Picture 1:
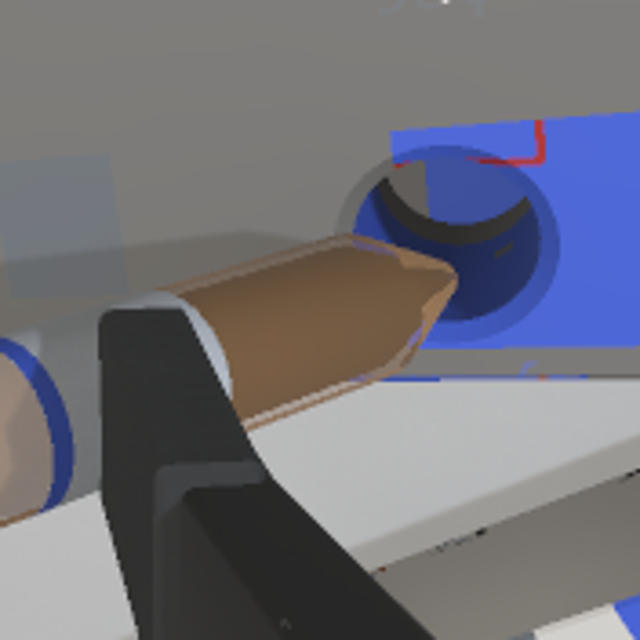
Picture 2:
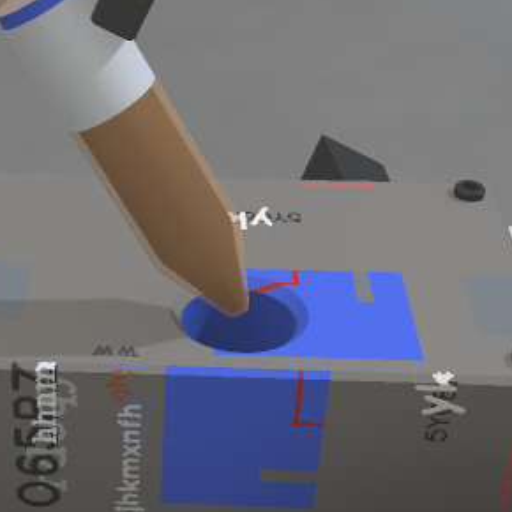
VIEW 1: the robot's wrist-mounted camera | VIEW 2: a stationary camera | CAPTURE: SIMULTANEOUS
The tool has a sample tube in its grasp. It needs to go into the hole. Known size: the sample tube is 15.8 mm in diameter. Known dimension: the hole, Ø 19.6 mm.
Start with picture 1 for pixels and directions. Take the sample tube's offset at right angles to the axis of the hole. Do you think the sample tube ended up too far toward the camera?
No
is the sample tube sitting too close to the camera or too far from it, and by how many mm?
too far from the camera, 3 mm
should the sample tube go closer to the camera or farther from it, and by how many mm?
closer to the camera, 3 mm
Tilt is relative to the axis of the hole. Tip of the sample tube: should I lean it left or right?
Left.
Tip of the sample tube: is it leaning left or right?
Right.
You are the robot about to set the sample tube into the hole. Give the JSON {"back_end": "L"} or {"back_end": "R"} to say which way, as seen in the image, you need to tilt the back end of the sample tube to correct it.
{"back_end": "R"}
